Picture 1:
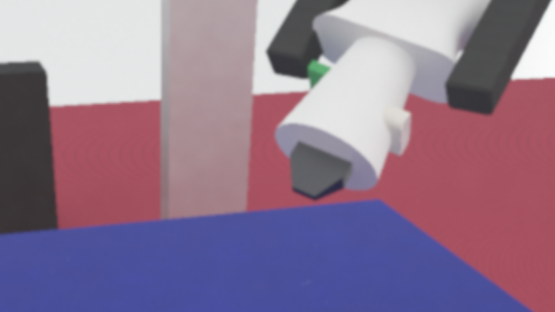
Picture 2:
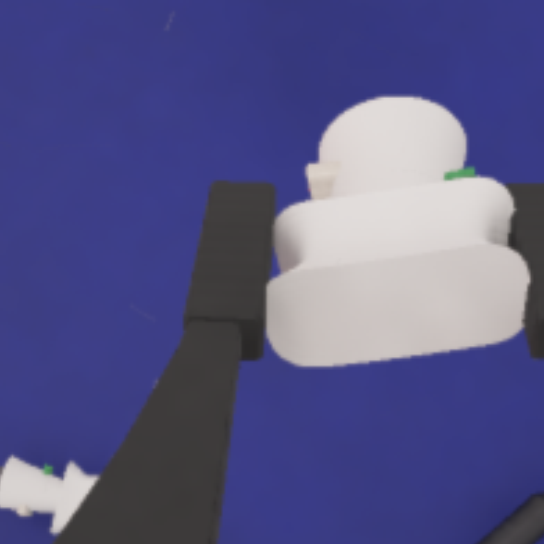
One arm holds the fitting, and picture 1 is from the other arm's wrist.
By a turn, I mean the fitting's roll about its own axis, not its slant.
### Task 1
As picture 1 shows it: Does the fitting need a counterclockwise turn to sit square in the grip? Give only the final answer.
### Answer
Yes

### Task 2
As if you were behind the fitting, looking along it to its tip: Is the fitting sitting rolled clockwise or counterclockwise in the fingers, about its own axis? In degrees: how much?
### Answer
Counterclockwise, 12°

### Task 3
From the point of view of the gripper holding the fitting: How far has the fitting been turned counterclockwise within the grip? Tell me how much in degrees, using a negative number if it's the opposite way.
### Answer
12

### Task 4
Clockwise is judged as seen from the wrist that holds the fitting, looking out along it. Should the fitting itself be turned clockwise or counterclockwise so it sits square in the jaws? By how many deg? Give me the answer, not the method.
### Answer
Clockwise, 12°
